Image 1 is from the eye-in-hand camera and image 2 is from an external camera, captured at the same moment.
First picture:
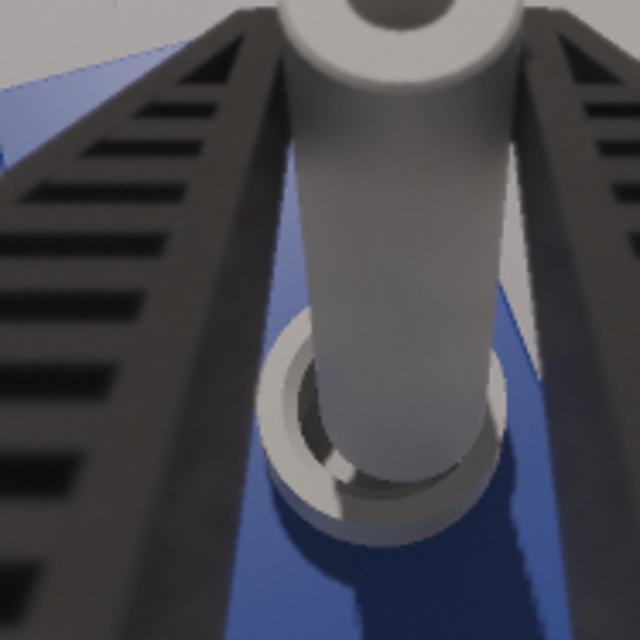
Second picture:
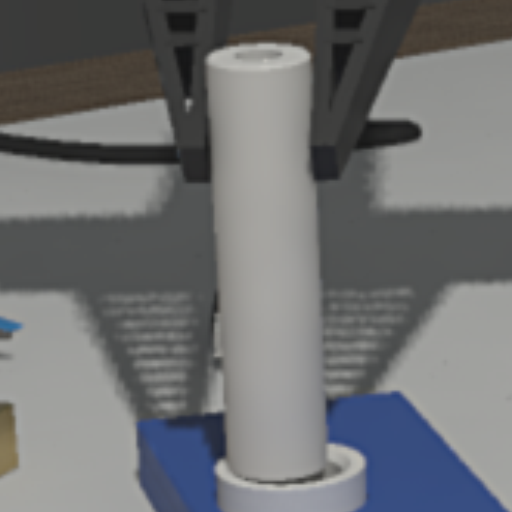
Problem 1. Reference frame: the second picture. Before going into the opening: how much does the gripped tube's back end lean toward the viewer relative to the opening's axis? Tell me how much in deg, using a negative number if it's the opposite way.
+1.3
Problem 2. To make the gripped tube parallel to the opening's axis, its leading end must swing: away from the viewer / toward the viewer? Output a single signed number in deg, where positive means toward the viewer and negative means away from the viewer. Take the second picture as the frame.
+1.3
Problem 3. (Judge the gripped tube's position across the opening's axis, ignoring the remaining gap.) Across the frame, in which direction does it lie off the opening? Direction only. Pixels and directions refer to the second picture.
left
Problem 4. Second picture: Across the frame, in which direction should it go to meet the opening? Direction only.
right
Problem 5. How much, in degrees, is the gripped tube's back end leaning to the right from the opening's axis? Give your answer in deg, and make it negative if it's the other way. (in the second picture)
+0.4
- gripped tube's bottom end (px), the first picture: [403, 398]
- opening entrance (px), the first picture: [382, 398]
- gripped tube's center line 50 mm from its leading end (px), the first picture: [402, 173]
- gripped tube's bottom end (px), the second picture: [277, 463]
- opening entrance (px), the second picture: [290, 465]
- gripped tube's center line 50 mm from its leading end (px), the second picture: [265, 207]
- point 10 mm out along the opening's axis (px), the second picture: [287, 414]
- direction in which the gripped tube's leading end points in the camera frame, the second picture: [0.04, 0.94, 0.35]
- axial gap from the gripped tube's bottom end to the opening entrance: 0 mm
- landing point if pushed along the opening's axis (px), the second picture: [277, 465]
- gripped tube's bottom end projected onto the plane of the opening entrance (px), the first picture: [403, 399]
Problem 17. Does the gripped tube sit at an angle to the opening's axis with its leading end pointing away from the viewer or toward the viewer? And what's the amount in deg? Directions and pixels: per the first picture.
toward, 1.2°
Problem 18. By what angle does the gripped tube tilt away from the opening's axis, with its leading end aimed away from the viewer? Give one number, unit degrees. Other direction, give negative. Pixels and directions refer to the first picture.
-1.2
